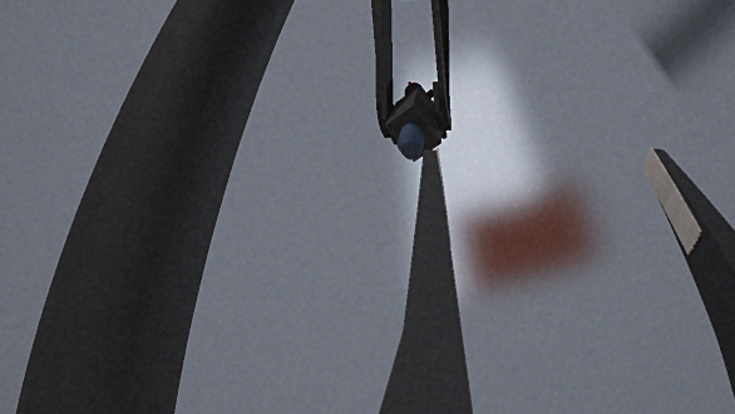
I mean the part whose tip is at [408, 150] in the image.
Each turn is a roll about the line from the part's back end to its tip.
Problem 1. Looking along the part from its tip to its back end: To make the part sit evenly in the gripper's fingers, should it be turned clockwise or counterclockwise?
clockwise

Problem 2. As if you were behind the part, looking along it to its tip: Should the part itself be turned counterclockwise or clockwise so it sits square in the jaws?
counterclockwise

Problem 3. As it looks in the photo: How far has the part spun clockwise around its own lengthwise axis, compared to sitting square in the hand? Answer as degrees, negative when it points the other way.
-28
